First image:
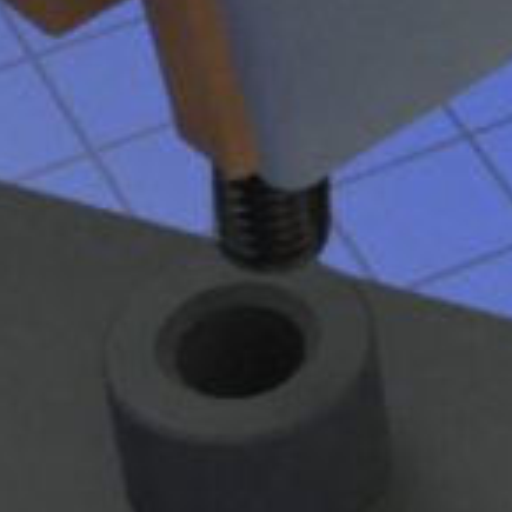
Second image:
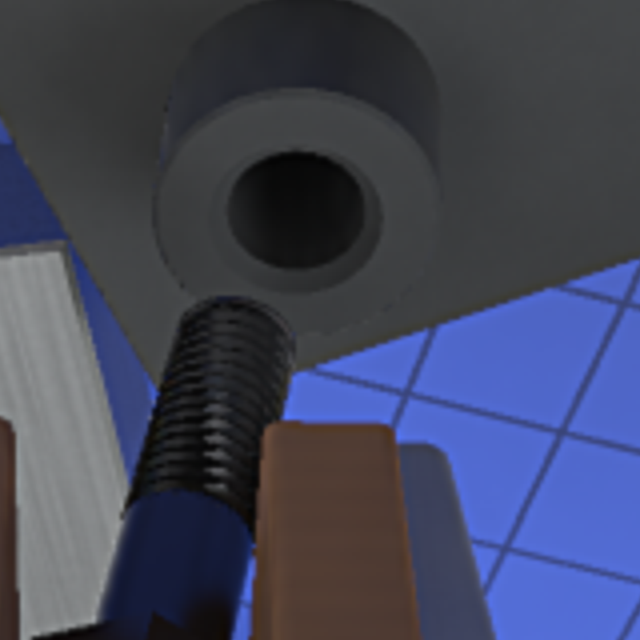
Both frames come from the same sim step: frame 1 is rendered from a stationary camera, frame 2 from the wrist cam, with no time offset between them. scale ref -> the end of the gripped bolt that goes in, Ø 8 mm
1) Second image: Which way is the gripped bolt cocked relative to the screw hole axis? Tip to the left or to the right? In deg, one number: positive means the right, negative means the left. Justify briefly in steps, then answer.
Tip at (236,343)
20 mm back along its center line: (179,563)
If it were straight, that would be at (214,554)
The difference has a component of 33.6 px to the left
At about 17.82 px/mm, that's 33.6 / 17.82 = 1.9 mm
Its tail end leans asin(1.9 / 20) = 5° that way, so its tip points to the right
Answer: 5

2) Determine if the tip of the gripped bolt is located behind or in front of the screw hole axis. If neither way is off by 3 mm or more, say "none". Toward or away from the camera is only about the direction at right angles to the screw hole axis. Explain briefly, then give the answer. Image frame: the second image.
The second image: tip at (236,343), screw hole at (295,221)
The first image: tip at (271,234), screw hole at (238,340)
Let g be the gap along the axis, d the offset away from the second image's camera, and s the offset to the right in the second image
s ≈ -3.0 mm
In the second image it looks 7.7 mm out along the axis: 0.54 g + 0.84 d + 0.02 s = 7.7
In the first image it looks 3.3 mm across the axis (right is positive): 0.88 d - 0.47 s = 3.3
Solving: g = 11.0 mm, d = 2.1 mm
Answer: none

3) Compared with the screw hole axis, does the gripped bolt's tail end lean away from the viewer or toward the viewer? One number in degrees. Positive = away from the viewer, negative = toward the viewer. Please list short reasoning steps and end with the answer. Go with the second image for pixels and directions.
Tip at (236,343)
20 mm back along its center line: (179,563)
If it were straight, that would be at (214,554)
The difference has a component of 13.7 px away from the viewer
At about 13.37 px/mm, that's 13.7 / 13.37 = 1.0 mm
Its tail end leans asin(1.0 / 20) = 3° that way, so its tip points toward the viewer
Answer: 3
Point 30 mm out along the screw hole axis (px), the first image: (184,11)
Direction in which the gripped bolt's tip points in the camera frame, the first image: [-0.11, 0.72, 0.69]
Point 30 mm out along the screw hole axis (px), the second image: (271,518)
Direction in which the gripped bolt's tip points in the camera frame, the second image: [0.21, -0.72, 0.66]
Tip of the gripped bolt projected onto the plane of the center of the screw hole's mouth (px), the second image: (246,244)
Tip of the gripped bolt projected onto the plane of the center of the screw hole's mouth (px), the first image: (288,349)

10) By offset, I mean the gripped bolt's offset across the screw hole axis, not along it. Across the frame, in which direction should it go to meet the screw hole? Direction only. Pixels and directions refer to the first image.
left

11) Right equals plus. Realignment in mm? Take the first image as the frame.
-3.3 mm
